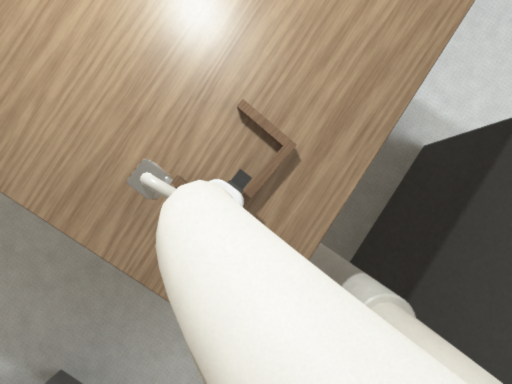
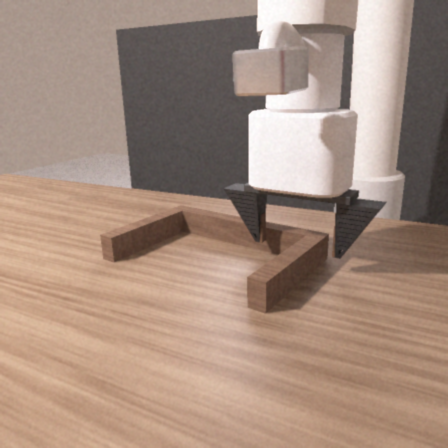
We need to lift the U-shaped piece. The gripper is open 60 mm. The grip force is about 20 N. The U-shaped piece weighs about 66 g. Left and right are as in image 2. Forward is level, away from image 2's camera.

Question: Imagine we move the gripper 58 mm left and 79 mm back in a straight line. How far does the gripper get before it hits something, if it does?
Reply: All the way
